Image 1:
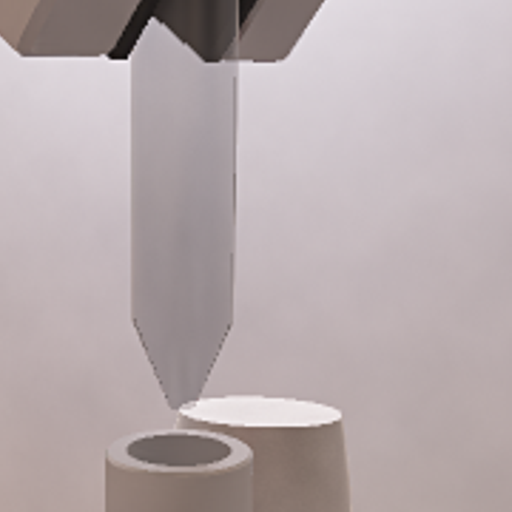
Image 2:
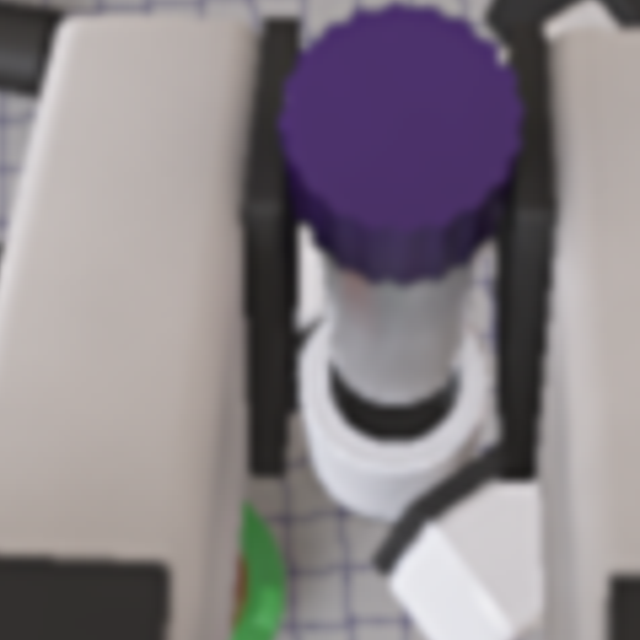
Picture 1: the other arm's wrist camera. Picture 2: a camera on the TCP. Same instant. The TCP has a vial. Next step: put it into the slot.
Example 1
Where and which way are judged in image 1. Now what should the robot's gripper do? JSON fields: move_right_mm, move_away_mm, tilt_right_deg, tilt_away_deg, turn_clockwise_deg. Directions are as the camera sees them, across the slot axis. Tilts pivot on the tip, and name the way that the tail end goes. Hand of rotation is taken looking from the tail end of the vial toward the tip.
{"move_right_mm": -0.3, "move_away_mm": 0.2, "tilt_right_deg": 0, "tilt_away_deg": 0, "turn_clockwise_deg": 0}
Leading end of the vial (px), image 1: (181, 406)
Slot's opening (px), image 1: (178, 449)
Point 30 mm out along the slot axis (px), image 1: (181, 182)
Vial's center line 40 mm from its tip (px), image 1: (184, 42)
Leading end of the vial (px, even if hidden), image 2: (395, 362)
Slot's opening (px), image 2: (394, 378)
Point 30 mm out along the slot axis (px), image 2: (397, 298)
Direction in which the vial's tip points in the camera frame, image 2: [0.01, 0.30, 0.95]
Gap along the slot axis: 0.5 cm
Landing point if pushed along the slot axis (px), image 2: (395, 374)
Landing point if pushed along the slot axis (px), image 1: (181, 450)
